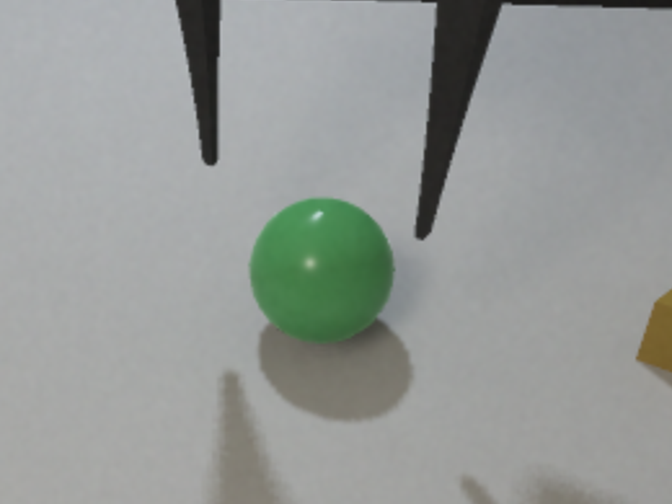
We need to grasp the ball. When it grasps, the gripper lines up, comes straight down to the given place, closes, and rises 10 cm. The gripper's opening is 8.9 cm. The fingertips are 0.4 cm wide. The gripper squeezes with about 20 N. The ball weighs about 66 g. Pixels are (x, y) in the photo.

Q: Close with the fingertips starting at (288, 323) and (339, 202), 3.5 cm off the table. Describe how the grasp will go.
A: It's held firmly, and lifts cleanly.
